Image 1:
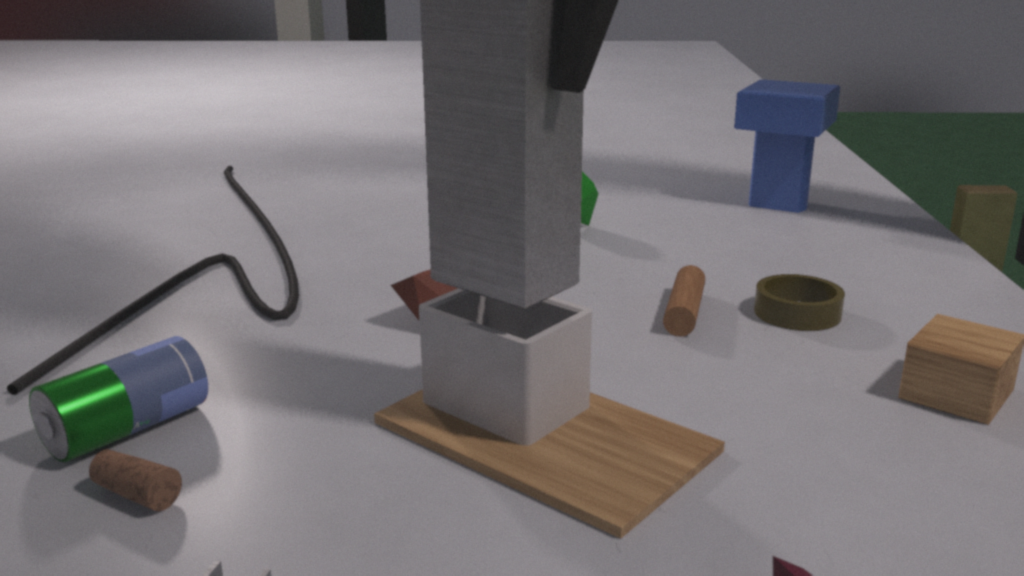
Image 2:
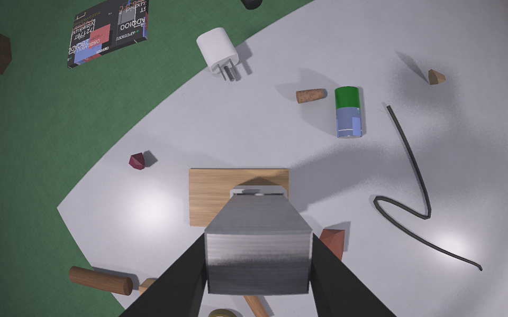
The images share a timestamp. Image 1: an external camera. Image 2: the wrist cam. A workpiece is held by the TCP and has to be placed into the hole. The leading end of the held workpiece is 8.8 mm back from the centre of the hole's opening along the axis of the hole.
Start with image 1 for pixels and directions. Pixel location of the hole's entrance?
(504, 308)
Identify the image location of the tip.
(504, 283)
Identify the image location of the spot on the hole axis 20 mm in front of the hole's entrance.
(504, 251)
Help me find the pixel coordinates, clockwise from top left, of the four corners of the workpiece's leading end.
(436, 281), (487, 260), (574, 285), (524, 309)
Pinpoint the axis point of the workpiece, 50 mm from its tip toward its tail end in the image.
(503, 134)
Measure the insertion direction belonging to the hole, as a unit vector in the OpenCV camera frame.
[0.01, 0.93, 0.37]
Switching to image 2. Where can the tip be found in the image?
(258, 212)
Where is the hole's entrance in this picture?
(258, 210)
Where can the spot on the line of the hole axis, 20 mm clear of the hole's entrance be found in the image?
(258, 215)
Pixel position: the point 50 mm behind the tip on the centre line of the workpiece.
(258, 228)
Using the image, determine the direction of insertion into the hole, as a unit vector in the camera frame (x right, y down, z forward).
[0.02, 0.03, 1.00]
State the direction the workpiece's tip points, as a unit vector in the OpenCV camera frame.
[0.02, 0.03, 1.00]
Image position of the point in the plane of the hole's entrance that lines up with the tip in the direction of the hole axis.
(258, 210)
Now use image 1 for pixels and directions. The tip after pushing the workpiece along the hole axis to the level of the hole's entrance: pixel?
(504, 308)
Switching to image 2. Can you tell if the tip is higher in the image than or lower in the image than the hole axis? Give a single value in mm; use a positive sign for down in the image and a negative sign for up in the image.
0.0
